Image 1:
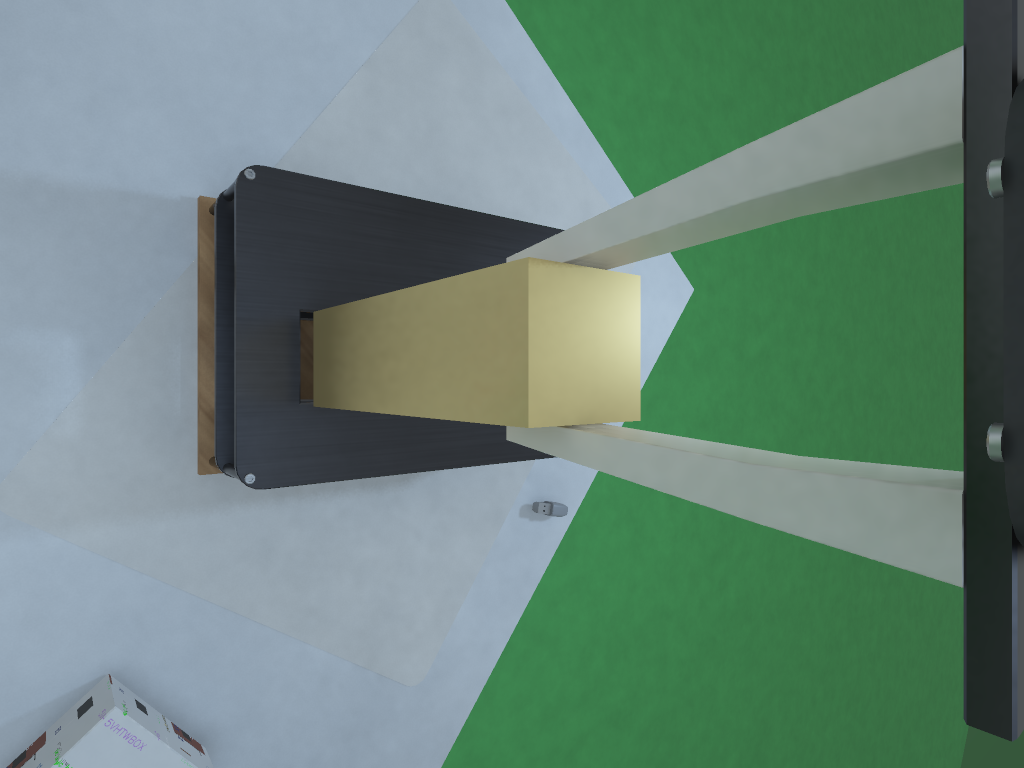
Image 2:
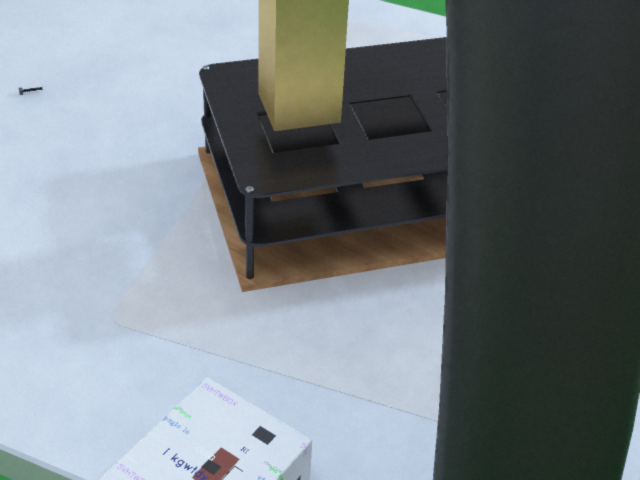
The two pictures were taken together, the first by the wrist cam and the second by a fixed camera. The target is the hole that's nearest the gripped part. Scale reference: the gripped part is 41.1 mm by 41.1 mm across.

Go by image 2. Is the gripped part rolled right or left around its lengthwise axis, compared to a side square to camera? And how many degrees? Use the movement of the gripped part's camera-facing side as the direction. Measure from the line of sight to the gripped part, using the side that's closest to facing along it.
Right, 16.0°
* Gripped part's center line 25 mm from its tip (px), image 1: (382, 358)
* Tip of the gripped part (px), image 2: (298, 107)
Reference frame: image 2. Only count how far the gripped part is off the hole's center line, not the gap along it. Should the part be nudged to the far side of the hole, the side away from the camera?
Yes
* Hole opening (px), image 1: (345, 357)
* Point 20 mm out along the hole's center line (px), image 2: (299, 100)
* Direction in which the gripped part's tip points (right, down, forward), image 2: [-0.04, 0.74, 0.67]
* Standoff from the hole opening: 16 mm
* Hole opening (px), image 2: (298, 127)
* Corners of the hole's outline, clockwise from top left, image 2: (258, 113), (321, 105), (339, 142), (273, 151)
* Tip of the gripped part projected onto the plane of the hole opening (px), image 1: (344, 361)
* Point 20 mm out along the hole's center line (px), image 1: (362, 356)
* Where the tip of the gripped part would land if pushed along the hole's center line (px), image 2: (298, 129)
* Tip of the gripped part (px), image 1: (358, 360)
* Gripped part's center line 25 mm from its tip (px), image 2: (300, 72)
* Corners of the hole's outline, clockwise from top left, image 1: (301, 311), (385, 317), (385, 400), (301, 402)
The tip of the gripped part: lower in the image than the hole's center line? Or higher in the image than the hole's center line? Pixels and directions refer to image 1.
Lower
